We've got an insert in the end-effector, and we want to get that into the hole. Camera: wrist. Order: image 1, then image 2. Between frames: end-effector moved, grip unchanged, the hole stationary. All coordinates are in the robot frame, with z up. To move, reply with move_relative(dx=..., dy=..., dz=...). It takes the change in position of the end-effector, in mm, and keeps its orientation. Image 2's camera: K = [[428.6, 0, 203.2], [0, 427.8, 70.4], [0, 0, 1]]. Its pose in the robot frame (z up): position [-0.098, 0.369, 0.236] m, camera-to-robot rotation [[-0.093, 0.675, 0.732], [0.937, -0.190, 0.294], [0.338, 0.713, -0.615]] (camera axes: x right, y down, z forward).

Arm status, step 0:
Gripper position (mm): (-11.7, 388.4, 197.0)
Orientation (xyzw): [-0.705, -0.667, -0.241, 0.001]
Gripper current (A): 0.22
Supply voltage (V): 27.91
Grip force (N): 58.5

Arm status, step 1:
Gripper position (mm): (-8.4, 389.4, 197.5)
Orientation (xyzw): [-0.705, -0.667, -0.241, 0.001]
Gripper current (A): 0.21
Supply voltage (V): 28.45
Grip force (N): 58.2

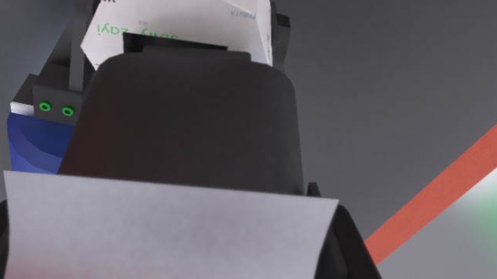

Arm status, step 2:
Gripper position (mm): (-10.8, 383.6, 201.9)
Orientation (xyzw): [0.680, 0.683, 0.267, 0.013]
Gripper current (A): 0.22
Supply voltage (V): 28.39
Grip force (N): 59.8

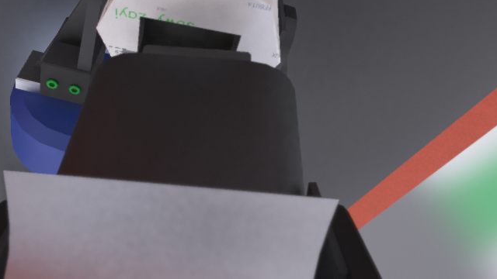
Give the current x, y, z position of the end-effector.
(-10.8, 383.6, 201.9)
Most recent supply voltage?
28.39 V
